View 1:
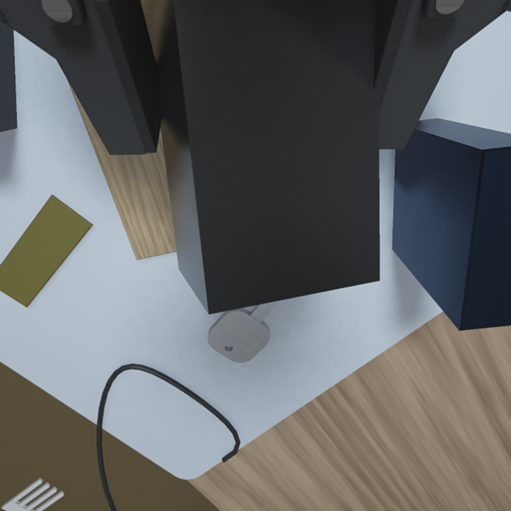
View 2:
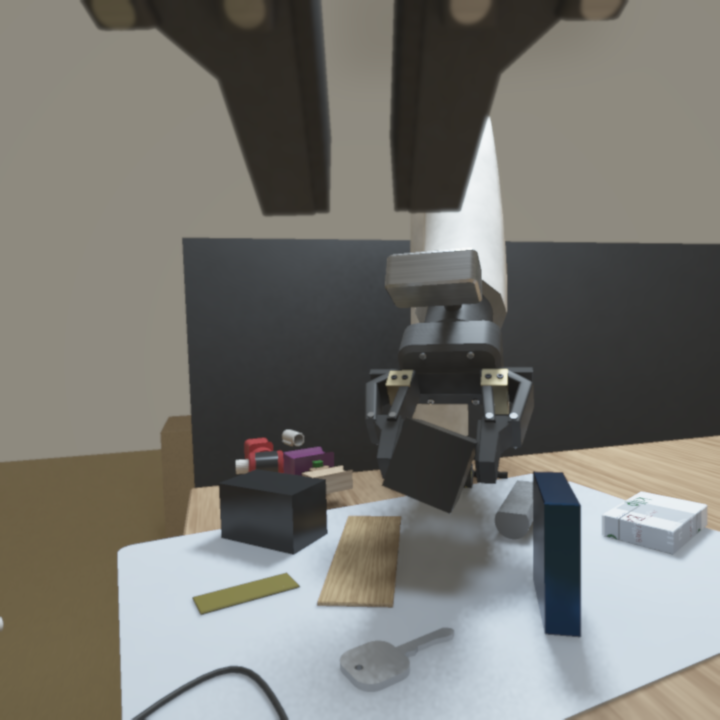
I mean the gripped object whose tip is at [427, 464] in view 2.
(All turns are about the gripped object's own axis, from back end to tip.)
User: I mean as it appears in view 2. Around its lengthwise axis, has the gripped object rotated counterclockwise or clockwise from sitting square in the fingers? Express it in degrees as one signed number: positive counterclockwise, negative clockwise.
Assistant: -19
